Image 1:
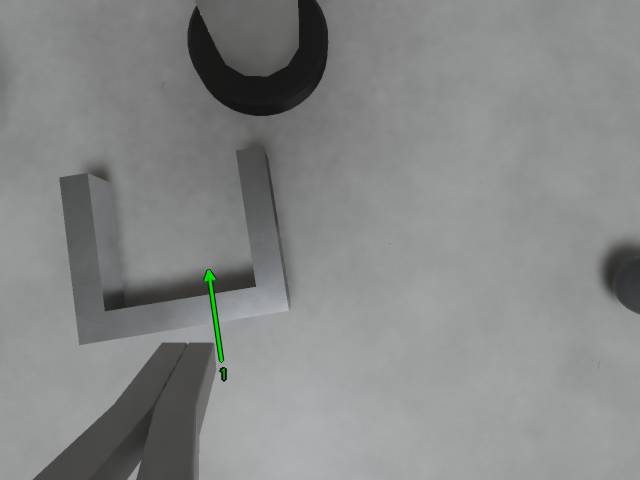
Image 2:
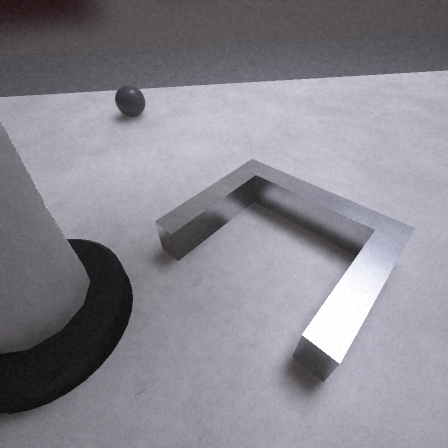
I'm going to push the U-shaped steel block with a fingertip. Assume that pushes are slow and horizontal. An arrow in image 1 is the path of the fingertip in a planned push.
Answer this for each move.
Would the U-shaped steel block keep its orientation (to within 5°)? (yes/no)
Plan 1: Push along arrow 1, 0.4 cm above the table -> no
